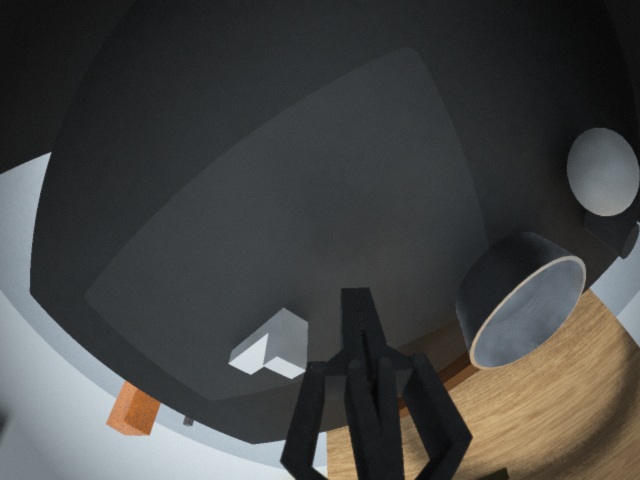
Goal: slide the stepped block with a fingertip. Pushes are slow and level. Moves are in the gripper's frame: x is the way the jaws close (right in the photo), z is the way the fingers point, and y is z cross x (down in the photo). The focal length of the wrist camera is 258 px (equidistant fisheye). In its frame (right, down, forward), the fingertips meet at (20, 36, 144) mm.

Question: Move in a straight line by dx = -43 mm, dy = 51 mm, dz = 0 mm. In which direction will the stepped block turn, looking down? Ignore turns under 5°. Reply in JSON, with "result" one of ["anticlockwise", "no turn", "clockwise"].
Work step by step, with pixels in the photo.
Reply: The push goes from (354, 303) to (287, 355).
In the photo, it goes mostly left.
The center of mass is at (270, 346). Projected to the push's height, it's at (266, 370).
The push's line passes through the center of mass.
Pushing left, through the center of mass, slides it with almost no turn.
Answer: {"result": "no turn"}

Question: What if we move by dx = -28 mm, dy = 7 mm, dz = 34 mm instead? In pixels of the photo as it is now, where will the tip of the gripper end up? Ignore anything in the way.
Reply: (307, 277)

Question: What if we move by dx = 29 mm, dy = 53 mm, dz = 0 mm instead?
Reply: (388, 352)

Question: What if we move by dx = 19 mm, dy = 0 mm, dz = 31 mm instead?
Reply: (376, 270)

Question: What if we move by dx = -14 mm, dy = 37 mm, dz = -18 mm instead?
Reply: (329, 364)
